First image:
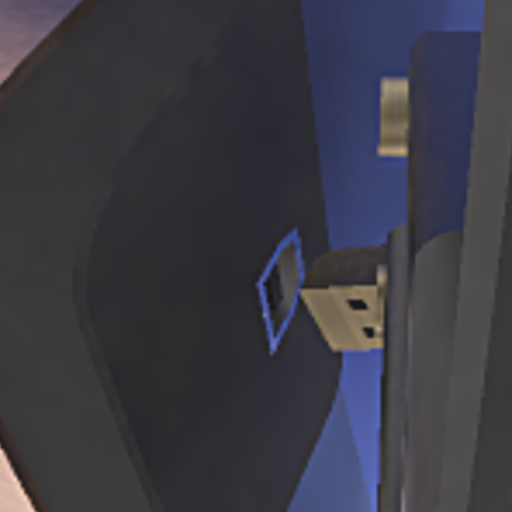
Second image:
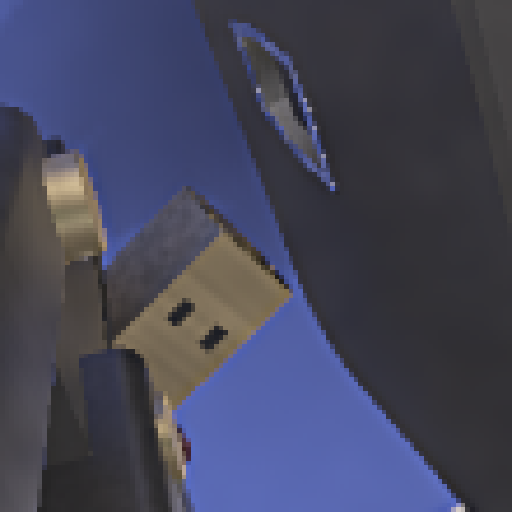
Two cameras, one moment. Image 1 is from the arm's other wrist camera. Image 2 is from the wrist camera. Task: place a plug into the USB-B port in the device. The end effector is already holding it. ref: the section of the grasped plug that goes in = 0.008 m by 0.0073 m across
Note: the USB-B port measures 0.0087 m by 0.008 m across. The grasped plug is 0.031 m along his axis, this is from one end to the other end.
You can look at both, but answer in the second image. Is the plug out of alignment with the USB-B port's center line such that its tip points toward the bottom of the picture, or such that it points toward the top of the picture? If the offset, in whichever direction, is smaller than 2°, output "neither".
up
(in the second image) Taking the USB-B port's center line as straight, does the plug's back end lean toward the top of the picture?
no
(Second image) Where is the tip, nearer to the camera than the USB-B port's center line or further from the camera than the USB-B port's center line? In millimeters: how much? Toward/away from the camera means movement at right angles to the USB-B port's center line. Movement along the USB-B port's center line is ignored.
nearer, 0.5 mm
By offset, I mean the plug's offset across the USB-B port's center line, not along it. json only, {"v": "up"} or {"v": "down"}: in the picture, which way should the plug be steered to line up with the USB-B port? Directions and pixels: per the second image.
{"v": "up"}
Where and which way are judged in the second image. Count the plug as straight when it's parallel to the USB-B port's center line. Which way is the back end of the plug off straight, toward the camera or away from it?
Away from the camera, by 12°.
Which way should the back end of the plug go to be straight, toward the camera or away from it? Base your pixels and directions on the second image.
Toward the camera, by 12°.
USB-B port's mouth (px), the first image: (282, 285)
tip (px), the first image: (327, 295)
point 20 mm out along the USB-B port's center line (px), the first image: (467, 323)
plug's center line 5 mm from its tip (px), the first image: (371, 292)
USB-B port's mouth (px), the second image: (279, 96)
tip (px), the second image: (236, 232)
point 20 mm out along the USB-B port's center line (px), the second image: (11, 242)
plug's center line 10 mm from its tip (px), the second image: (127, 341)
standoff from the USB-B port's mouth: 7.0 mm
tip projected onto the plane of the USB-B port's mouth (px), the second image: (328, 180)
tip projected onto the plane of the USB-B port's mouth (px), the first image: (261, 281)
